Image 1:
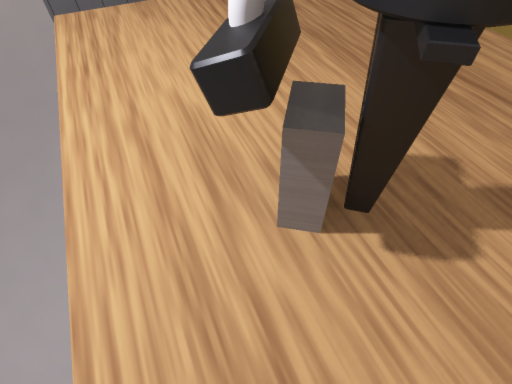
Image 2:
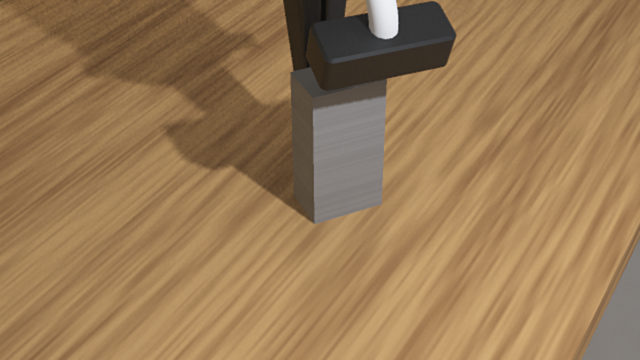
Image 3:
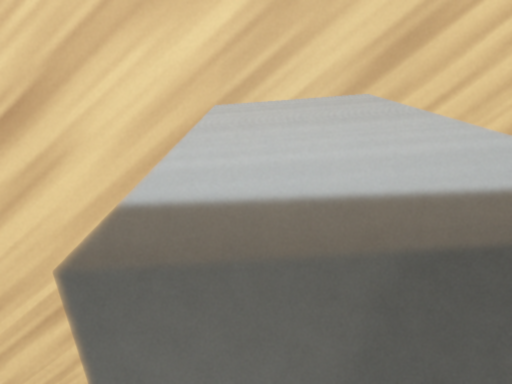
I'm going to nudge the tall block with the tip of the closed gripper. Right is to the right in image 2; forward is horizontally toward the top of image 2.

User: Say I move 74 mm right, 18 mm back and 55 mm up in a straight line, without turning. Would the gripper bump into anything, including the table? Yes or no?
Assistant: Yes
